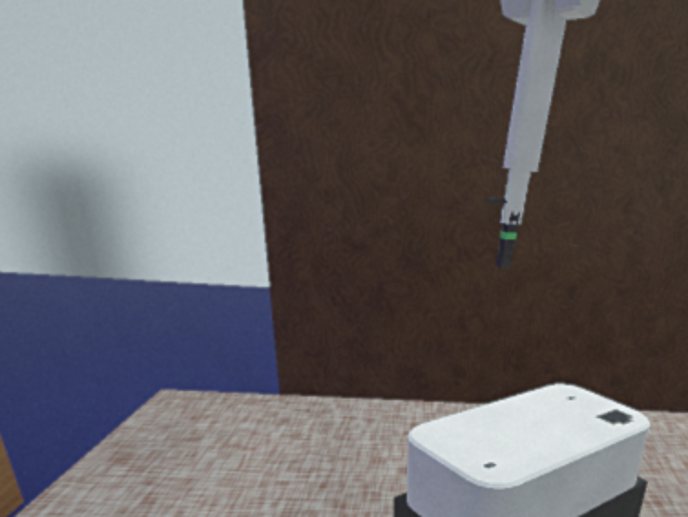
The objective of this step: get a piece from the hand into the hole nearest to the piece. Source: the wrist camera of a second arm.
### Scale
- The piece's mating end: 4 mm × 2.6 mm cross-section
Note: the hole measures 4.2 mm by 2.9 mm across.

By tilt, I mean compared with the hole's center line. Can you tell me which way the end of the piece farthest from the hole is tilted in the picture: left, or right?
Right
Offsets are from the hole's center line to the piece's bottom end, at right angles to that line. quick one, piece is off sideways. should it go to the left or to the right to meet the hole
to the right
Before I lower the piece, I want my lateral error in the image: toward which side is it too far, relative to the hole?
The left.
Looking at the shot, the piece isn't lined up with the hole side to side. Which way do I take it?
Right
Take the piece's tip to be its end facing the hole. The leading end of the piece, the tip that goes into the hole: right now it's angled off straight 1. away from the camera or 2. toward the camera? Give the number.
1
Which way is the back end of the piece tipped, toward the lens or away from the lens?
Toward the lens
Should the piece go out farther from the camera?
Yes
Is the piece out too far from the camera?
No
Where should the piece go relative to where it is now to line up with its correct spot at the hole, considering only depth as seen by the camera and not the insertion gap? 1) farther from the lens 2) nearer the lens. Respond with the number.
1
